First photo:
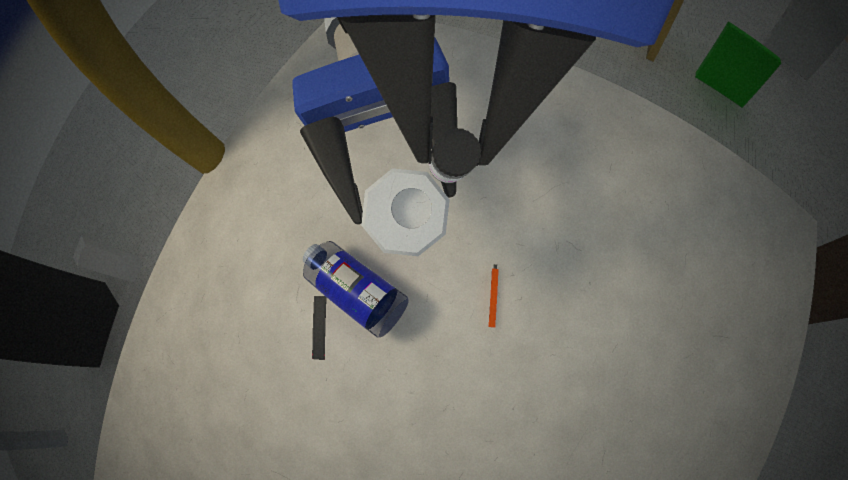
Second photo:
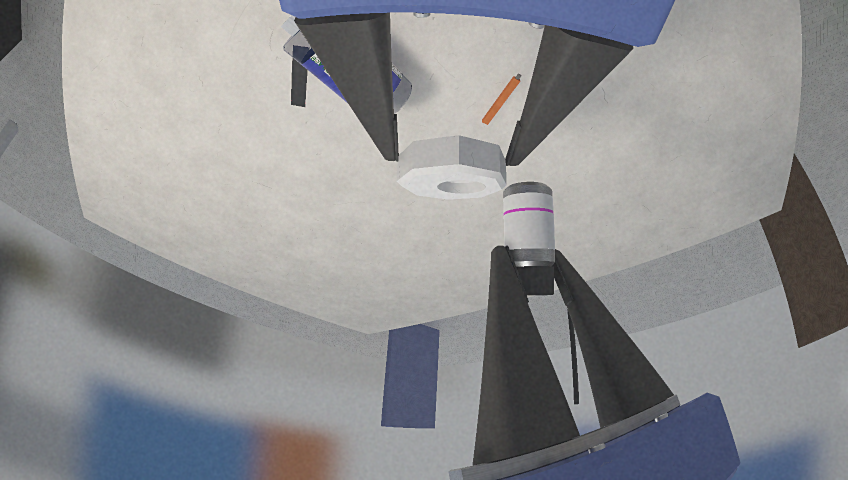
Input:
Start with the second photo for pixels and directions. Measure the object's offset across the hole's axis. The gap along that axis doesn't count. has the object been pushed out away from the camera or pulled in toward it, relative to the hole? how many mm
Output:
pulled in toward the camera, 12.3 mm
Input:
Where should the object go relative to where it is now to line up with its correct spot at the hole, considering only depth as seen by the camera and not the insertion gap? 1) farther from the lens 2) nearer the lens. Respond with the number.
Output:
1
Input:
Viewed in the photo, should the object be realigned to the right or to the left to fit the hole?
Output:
Left
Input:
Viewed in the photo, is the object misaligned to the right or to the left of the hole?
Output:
Right
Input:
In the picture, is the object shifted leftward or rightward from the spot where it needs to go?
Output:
It's shifted rightward.
